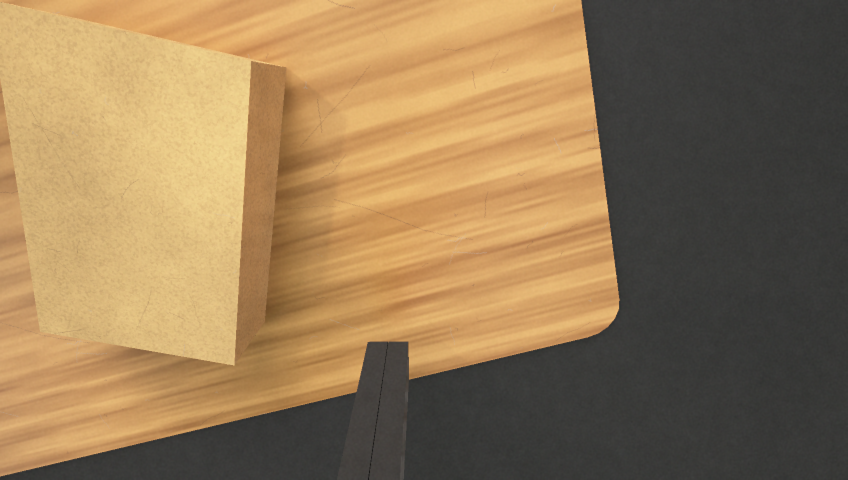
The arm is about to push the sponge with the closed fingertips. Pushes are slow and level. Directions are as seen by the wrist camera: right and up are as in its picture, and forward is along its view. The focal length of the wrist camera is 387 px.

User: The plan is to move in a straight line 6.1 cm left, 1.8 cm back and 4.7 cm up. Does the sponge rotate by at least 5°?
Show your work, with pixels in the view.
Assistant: The push goes from [388, 358] to [191, 227].
In the view, it goes mostly left.
The center of mass is at [161, 201]. Projected to the push's height, it's at [152, 205].
The push's line passes through the center of mass.
Pushing left, through the center of mass, slides it with almost no turn.
Answer: No.
